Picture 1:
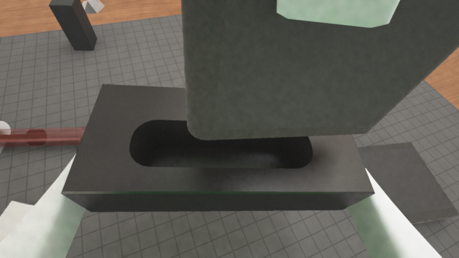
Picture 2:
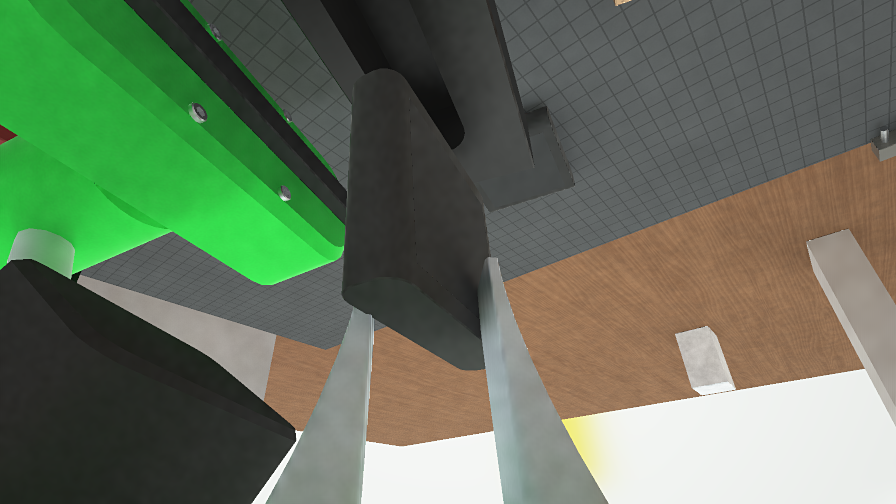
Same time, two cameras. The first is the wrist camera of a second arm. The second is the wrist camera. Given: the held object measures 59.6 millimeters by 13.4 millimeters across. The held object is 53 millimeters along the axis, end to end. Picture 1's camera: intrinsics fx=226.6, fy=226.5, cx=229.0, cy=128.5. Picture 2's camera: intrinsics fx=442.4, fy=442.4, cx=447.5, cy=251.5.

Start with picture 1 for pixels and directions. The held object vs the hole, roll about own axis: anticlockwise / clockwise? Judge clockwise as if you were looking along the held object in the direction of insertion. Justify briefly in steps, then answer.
Across its leading end, its midline runs from (187, 122) to (366, 117)
Matched to the hole, that would run from (187, 115) to (370, 123)
So it's rolled about 5° anticlockwise
So: Anticlockwise
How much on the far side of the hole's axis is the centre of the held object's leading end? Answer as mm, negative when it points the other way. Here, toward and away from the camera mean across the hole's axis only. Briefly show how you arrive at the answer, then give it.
Picture 1: leading end at (283, 119), hole at (224, 143)
Picture 2: leading end at (427, 154), hole at (401, 71)
Let g be the gap along the axis, d the offset away from picture 1's camera, and s the offset to the right in picture 1
s ≈ 15.9 mm
In picture 1 it looks 10.4 mm out along the axis: 0.5 g + 0.85 d - 0.17 s = 10.4
In picture 2 it looks 20.9 mm out along the axis: 0.59 g - 0.08 d + 0.8 s = 20.9
Solving: g = 14.8 mm, d = 6.7 mm
So: 6.7
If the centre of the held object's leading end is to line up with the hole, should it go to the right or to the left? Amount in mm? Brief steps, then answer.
Leading end at (283, 119), hole at (224, 143)
Gap along the axis ≈ 14.7 mm
Pushed straight in, it lands at (271, 143)
Its miss has a component of 44.0 px to the right
Scale that way ≈ 2.76 px/mm
Offset = 44.0 / 2.76 = 15.9 mm
So: Left, 15.9 mm
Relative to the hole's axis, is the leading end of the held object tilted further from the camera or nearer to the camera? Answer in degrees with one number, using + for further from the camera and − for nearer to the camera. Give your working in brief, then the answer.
Leading end at (283, 119)
30 mm back along its center line: (327, 30)
If it were straight, that would be at (327, 34)
The difference has a component of 3.7 px further from the camera
At about 2.61 px/mm, that's 3.7 / 2.61 = 1.4 mm
Its tail end leans asin(1.4 / 30) = 3° that way, so its leading end points nearer to the camera
So: -3
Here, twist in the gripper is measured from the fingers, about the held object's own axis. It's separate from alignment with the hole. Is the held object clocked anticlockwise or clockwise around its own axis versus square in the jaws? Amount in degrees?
Anticlockwise, 32 degrees
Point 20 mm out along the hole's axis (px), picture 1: (230, 108)
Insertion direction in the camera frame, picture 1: [-0.10, 0.55, 0.83]
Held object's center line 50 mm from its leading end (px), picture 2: (439, 321)
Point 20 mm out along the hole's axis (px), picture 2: (399, 124)
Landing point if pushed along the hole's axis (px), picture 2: (427, 117)
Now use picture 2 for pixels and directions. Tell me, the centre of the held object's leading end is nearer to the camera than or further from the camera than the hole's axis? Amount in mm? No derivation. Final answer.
Further, 15.5 mm
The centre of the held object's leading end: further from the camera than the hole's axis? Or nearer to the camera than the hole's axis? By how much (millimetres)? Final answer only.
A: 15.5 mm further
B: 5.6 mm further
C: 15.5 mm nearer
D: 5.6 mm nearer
A
